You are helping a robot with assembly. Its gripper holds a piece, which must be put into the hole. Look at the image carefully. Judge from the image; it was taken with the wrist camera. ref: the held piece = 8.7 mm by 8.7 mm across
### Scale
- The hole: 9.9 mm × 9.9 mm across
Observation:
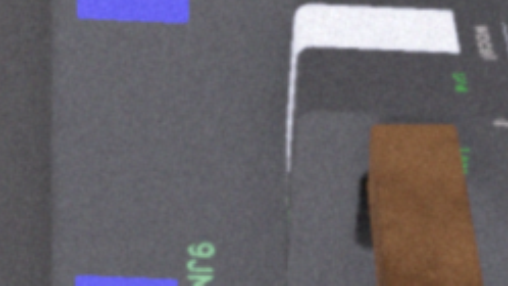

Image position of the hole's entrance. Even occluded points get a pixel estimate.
(405, 212)
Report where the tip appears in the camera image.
(412, 157)
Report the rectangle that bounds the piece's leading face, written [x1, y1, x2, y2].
[373, 125, 451, 188]
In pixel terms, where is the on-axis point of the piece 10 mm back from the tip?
(420, 221)
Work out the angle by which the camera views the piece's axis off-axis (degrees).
37 degrees
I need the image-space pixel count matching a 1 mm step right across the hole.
9.6
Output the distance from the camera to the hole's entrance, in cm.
17.5 cm
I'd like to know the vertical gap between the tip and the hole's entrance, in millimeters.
1 mm
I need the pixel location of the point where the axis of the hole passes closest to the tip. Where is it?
(406, 219)
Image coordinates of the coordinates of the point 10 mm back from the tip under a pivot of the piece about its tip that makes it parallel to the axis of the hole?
(420, 221)
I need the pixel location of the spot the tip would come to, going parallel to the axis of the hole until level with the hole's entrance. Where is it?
(411, 150)
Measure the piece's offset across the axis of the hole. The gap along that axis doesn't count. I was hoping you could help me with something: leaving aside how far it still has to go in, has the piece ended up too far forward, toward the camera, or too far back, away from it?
forward
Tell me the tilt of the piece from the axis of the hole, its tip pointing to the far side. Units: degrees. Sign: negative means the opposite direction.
0
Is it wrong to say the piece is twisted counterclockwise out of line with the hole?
No
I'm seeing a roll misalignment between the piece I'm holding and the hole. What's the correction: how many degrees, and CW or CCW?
3° CW
